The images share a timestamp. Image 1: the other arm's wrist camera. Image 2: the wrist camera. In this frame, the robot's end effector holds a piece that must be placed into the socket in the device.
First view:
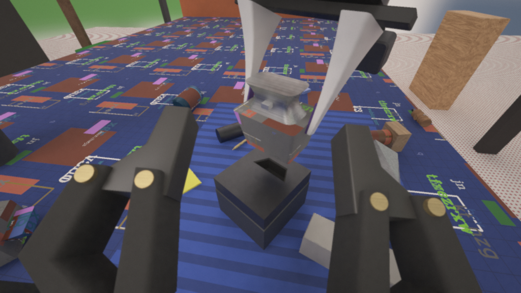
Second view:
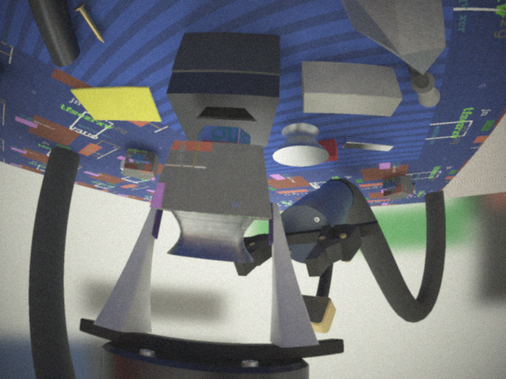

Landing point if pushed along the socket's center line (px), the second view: (225, 109)
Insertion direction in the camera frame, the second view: [0.05, -0.97, 0.24]
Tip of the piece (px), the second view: (223, 129)
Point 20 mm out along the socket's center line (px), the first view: (273, 149)
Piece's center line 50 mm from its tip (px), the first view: (276, 100)
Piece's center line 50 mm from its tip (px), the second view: (212, 230)
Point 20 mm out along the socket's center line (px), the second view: (221, 147)
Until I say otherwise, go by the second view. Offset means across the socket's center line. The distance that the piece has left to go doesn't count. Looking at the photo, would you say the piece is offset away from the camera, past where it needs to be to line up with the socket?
No
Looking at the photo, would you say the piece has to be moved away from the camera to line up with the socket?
Yes
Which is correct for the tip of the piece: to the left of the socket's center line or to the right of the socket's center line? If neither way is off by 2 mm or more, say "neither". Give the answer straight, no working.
neither
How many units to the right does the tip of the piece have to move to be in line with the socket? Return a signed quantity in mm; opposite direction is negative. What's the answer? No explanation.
0.4
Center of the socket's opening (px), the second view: (225, 113)
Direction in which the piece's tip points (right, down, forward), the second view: [0.07, -0.98, 0.17]
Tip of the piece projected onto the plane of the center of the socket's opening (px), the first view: (276, 164)
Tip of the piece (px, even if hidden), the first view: (277, 154)
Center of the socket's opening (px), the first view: (273, 167)
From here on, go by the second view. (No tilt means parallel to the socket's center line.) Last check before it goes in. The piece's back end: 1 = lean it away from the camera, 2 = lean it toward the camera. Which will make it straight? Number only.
2
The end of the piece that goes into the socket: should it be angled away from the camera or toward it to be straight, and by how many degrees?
Away from the camera, 4°
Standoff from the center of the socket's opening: 12.4 mm
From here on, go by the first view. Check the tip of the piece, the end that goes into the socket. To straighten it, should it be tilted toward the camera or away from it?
Toward the camera
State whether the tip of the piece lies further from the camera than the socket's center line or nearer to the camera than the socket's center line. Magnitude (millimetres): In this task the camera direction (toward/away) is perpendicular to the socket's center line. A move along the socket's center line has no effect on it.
Further, 3.5 mm
